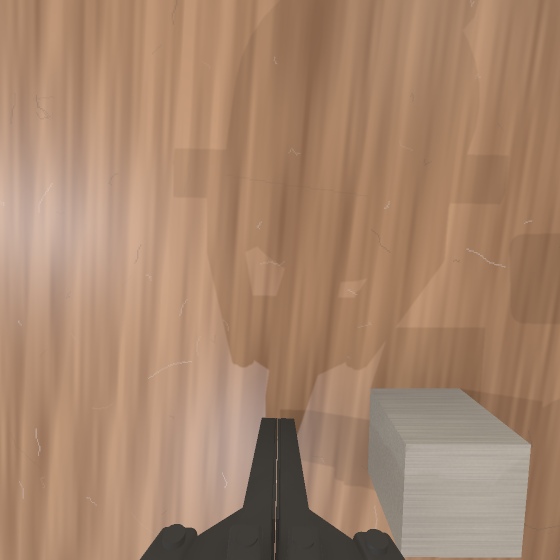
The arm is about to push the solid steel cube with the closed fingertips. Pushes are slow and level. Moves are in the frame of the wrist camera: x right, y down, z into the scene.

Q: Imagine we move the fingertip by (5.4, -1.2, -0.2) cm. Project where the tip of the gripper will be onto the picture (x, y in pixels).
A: (423, 412)

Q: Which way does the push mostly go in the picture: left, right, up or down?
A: right

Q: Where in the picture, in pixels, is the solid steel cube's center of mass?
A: (434, 460)

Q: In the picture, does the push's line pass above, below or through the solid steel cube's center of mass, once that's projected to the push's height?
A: Above it

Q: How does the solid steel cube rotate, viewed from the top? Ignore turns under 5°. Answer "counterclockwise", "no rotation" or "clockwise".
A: clockwise
